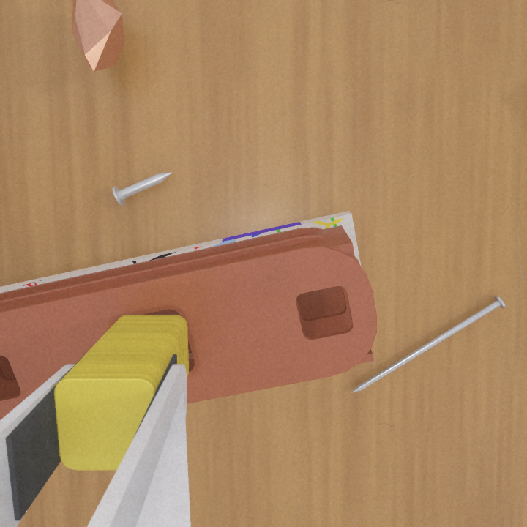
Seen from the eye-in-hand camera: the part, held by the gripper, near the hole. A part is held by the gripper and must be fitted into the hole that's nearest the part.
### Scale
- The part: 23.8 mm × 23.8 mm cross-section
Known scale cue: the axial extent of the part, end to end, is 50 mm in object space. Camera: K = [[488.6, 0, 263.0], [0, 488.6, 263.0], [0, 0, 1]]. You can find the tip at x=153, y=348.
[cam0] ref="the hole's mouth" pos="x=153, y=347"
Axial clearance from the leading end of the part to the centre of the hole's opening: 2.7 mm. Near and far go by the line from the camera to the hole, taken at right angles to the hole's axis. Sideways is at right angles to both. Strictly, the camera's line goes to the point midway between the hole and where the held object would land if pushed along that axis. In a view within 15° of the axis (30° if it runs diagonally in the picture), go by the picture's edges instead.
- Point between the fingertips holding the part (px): x=132, y=384
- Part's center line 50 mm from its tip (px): x=107, y=425
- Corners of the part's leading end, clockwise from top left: x=116, y=314, x=187, y=314, x=189, y=381, x=120, y=381
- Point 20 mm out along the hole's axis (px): x=137, y=376
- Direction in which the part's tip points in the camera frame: [0.00, -0.20, 0.98]
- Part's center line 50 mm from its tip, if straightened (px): x=103, y=440
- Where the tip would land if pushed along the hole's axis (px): x=155, y=344
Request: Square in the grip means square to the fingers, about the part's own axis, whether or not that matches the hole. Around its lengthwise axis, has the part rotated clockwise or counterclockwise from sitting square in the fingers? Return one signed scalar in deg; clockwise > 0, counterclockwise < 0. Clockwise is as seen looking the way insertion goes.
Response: 0
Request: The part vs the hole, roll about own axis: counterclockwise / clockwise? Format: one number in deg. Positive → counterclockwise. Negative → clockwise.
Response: -13
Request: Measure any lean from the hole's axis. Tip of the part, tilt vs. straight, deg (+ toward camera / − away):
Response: -5°
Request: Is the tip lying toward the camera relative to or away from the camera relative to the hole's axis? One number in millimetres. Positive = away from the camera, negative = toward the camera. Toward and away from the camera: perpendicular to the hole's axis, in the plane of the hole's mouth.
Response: -1.3
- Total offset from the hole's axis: 1.3 mm
